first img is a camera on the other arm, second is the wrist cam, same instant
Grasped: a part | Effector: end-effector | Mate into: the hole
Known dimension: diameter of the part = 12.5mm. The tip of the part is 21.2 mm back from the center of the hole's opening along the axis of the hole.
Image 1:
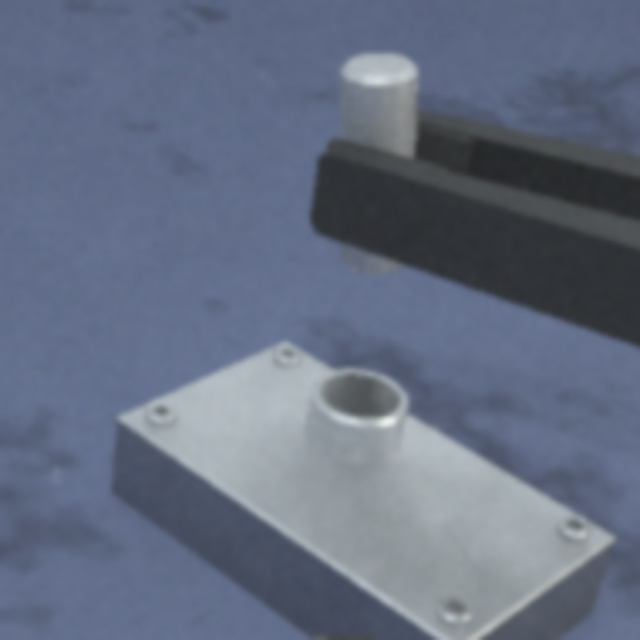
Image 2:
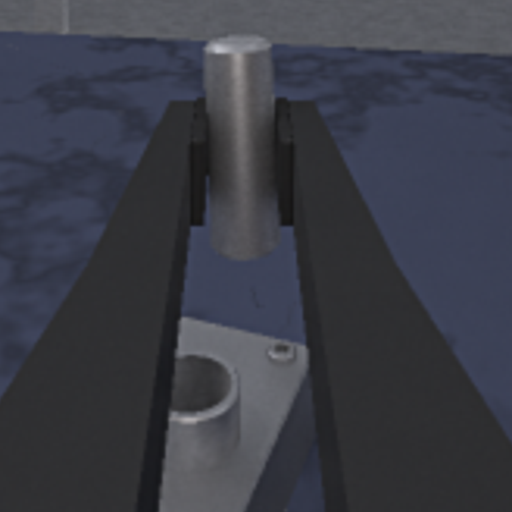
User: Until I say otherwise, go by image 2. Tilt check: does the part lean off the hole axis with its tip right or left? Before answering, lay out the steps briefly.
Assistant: Tip at (246, 248)
30 mm back along its center line: (238, 73)
If it were straight, that would be at (246, 79)
The difference has a component of 6.8 px left
At about 5.55 px/mm, that's 6.8 / 5.55 = 1.2 mm
Its tail end leans asin(1.2 / 30) = 2° that way, so its tip points right
Final answer: Right

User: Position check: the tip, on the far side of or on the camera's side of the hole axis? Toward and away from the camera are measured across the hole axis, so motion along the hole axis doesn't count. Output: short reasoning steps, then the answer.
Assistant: Image 2: tip at (246, 248), hole at (190, 382)
Image 1: tip at (375, 261), hole at (360, 395)
Let g be the gap along the axis, d the offset away from image 2's camera, and s the offset to the right in image 2
s ≈ 9.8 mm
In image 2 it looks 19.5 mm out along the axis: 0.82 g + 0.57 d - 0.02 s = 19.5
In image 1 it looks -1.6 mm across the axis (right is positive): -0.97 d + 0.22 s = -1.6
Solving: g = 21.3 mm, d = 3.9 mm
Final answer: Far side

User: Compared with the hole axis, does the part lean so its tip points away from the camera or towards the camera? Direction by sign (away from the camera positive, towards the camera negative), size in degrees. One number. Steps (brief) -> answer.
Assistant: If it were straight, the part would be seen about 62° from end-on
It's seen about 70° from end-on
Its tail end leans 70 - 62 = 8° away from the camera, so its tip points towards the camera
Final answer: -8

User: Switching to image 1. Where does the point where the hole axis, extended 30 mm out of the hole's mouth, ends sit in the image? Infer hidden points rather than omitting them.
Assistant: (387, 244)

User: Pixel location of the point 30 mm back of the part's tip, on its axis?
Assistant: (378, 98)

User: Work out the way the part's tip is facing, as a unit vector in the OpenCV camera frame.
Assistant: [0.03, 0.84, 0.54]

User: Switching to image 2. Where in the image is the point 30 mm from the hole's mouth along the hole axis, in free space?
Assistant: (190, 210)

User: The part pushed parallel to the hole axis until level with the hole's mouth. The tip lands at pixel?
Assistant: (246, 366)

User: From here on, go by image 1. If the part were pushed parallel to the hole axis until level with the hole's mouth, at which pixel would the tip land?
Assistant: (357, 363)

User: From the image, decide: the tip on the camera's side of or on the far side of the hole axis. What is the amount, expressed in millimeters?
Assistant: Far side, 10.5 mm
